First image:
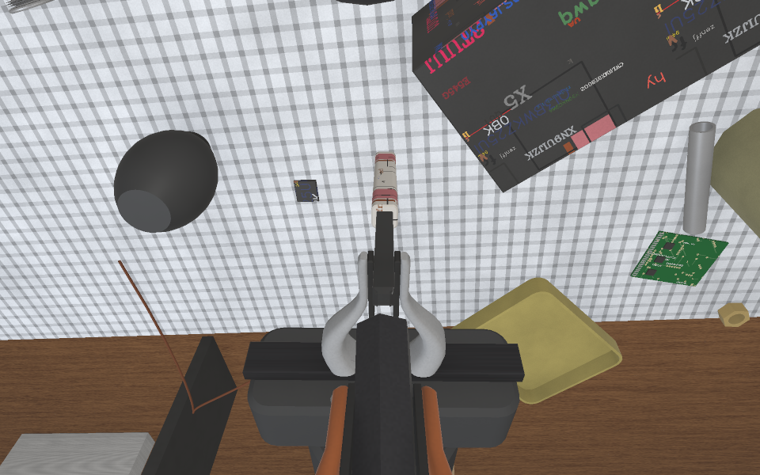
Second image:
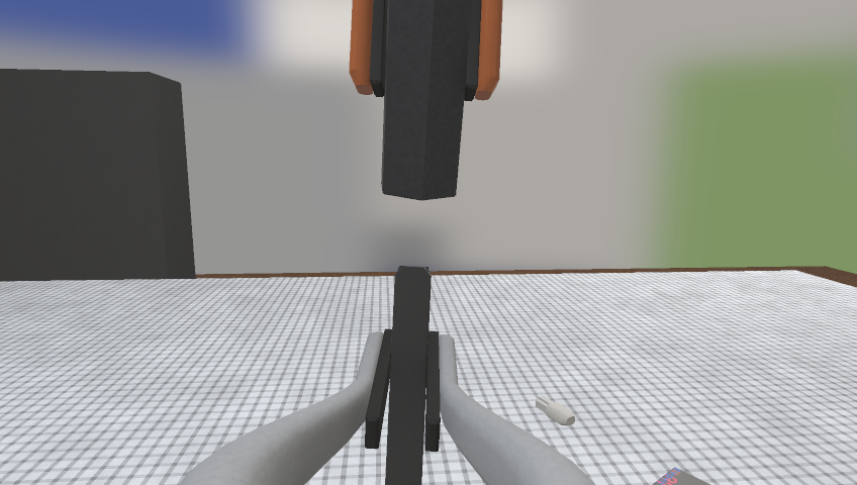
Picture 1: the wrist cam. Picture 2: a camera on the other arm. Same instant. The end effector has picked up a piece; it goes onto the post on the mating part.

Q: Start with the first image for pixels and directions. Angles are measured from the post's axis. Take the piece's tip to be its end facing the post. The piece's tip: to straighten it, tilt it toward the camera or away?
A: Away, by 20°.
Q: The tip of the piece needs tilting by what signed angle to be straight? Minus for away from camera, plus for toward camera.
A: -20°
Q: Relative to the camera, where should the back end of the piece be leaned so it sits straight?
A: Toward the camera
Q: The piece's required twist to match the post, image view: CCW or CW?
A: CW
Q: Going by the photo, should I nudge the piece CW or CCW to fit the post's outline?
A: Nudge it 8° CW.
